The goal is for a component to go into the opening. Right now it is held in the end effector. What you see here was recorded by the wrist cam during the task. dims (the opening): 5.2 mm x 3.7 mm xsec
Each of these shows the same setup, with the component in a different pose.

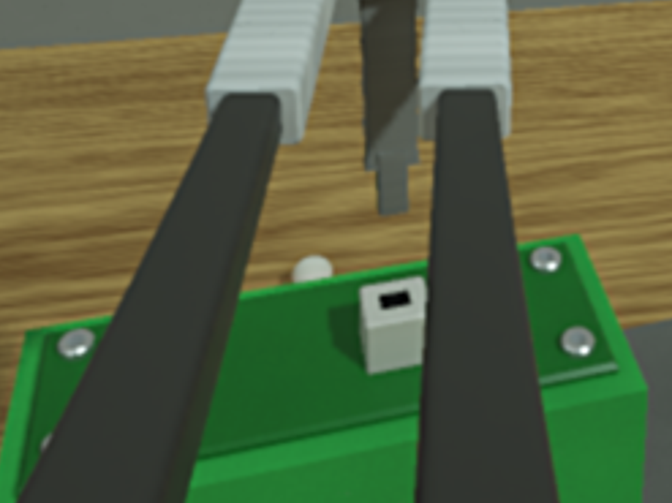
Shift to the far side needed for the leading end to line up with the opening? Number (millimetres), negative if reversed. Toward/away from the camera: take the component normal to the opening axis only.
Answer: 0.0
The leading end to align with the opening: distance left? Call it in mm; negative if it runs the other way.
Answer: 0.0
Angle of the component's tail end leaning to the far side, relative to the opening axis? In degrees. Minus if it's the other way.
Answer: 0
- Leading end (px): x=392, y=208
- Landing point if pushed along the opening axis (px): x=394, y=299

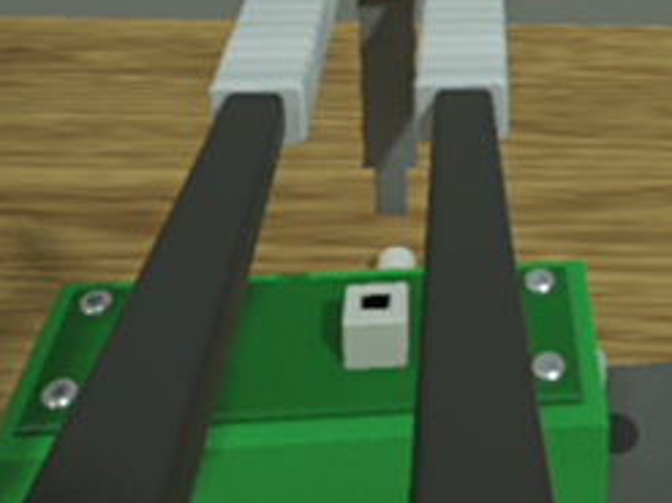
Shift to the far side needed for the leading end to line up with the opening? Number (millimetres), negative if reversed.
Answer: +7.7
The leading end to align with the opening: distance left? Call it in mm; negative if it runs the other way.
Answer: +3.0
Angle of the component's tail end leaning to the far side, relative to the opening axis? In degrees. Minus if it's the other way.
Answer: 0
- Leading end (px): x=391, y=208
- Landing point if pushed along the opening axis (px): x=394, y=333

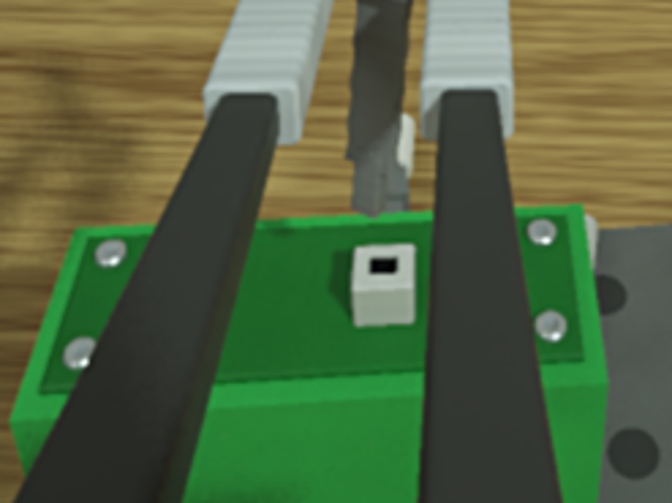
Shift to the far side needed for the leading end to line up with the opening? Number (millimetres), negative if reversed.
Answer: +9.7
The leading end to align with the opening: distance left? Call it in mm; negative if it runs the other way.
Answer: -2.1
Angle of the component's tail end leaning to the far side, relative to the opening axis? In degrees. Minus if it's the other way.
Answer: +10
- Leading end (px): x=368, y=209
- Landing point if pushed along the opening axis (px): x=373, y=315

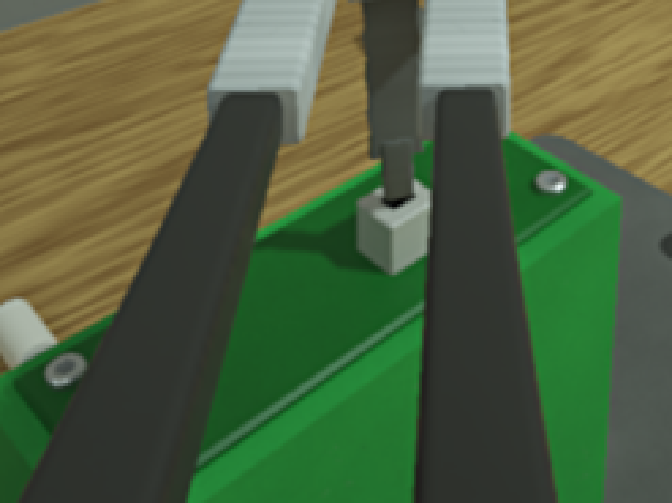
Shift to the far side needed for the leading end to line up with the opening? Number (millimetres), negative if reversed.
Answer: +1.5
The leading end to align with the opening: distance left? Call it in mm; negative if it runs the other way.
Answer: -0.1
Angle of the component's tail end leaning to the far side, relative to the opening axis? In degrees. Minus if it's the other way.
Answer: -5
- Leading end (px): x=398, y=191
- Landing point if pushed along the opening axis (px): x=398, y=204

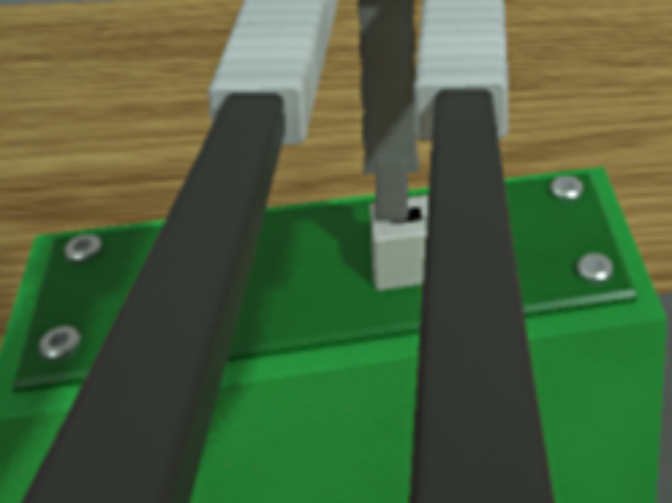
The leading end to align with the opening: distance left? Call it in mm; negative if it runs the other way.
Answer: -2.1
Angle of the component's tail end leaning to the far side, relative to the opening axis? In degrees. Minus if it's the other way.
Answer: +2
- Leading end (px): x=392, y=215
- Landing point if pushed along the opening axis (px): x=392, y=216

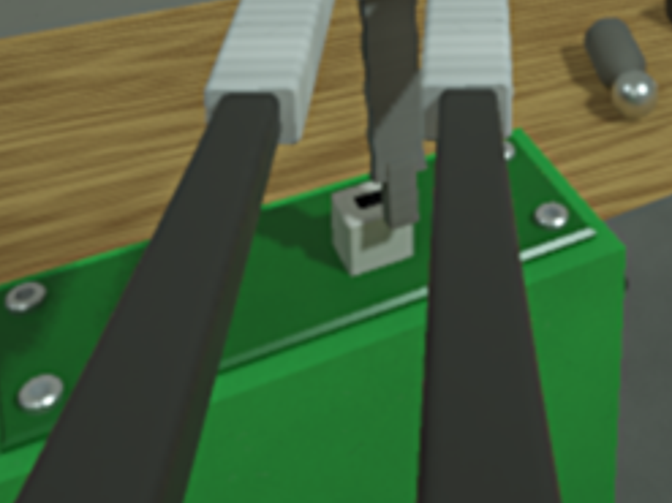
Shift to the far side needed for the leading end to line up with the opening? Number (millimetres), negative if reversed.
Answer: +6.6
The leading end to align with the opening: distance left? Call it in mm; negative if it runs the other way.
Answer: +4.6
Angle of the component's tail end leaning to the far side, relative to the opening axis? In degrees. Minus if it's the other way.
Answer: +5
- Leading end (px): x=401, y=221
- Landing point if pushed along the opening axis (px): x=401, y=223

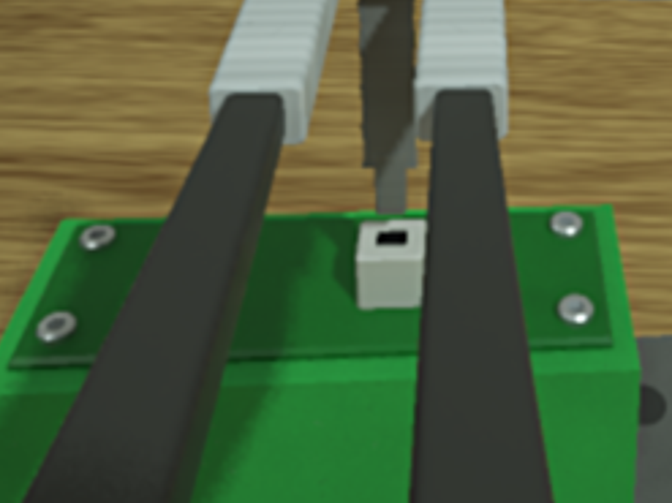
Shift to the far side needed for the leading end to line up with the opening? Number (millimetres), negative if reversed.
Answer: 0.0
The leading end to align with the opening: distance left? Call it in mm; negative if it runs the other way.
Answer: 0.0
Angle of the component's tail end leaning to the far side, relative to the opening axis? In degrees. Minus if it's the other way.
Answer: 0
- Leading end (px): x=391, y=208
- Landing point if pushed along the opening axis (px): x=392, y=238

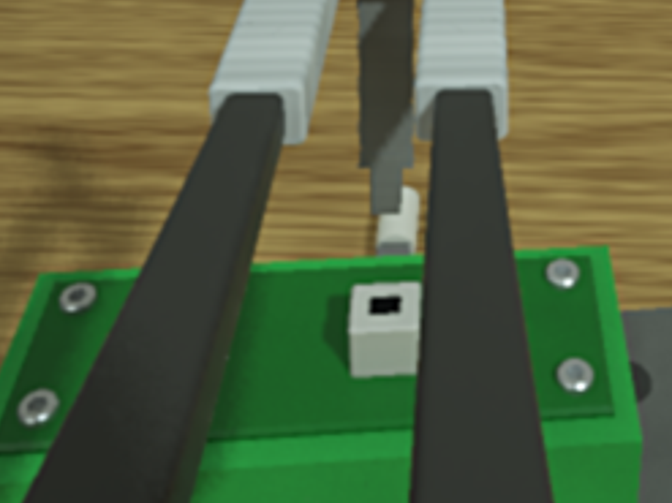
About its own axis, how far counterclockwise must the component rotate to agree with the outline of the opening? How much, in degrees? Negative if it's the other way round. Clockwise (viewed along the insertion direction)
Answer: +2
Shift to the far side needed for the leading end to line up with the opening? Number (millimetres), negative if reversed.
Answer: -9.1
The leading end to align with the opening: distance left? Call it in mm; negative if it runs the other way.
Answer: +0.7
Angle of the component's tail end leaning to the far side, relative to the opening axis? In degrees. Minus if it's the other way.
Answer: +5
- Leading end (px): x=386, y=208
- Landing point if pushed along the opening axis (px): x=388, y=260
